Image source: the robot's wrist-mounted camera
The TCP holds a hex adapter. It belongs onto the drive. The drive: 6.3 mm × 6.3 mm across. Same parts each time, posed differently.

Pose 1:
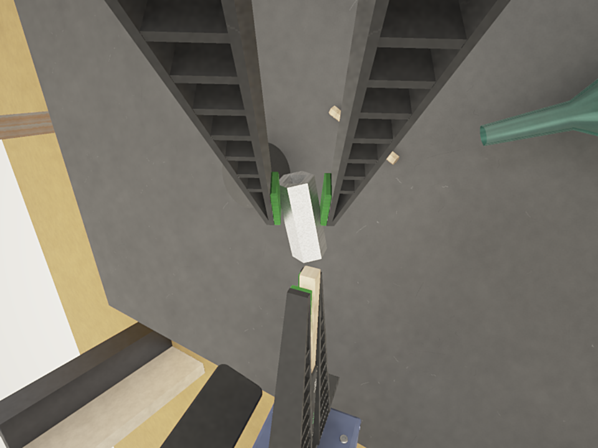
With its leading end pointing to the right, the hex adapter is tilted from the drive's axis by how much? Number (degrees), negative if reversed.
11.2
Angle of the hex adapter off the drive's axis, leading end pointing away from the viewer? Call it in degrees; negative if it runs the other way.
0.4
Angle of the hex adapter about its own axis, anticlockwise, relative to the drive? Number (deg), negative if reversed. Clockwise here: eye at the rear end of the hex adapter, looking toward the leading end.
-0.4
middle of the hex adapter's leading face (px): x=309, y=252
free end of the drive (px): x=310, y=272

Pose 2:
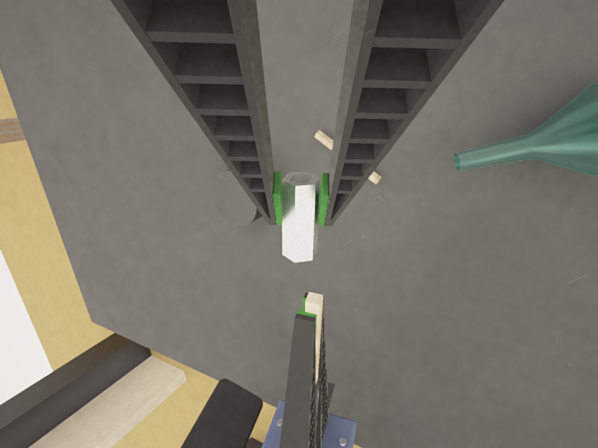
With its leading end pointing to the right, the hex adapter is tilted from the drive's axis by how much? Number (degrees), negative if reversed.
0.0
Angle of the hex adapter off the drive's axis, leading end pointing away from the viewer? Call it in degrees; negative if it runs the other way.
0.0
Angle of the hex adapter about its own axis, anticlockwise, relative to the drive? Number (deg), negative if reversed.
0.2
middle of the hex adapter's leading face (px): x=299, y=253
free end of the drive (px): x=314, y=298

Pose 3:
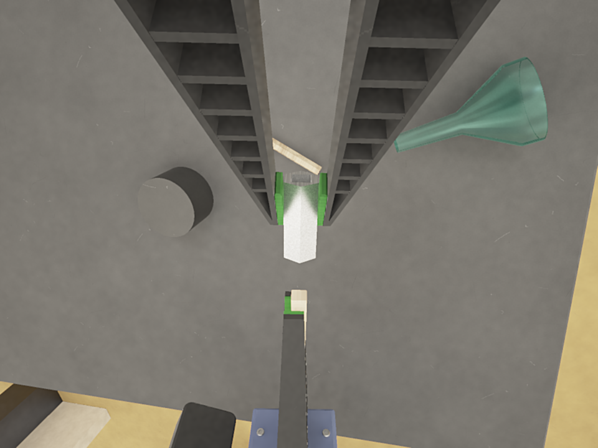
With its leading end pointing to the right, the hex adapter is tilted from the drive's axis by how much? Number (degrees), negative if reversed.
0.0
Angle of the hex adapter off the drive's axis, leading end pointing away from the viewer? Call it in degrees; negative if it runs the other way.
0.0
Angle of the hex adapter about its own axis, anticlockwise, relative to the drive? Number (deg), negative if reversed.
0.0
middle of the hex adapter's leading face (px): x=299, y=253
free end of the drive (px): x=299, y=295
